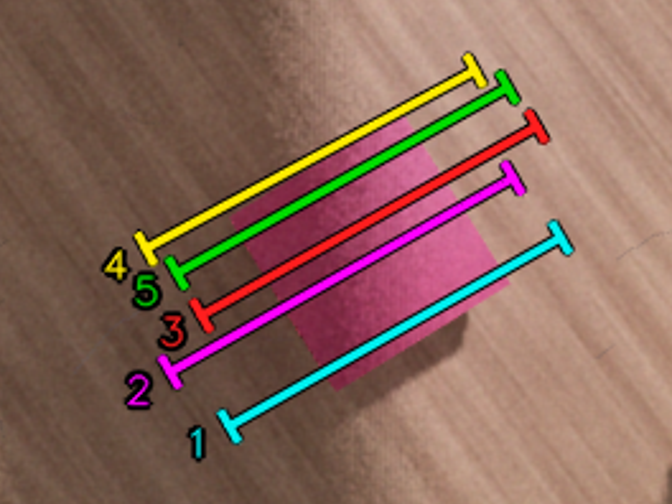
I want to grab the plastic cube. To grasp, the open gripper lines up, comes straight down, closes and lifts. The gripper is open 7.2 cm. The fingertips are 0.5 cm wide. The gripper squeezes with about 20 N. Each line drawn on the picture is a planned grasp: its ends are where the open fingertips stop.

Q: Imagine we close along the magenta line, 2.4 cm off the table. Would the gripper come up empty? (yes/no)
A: no
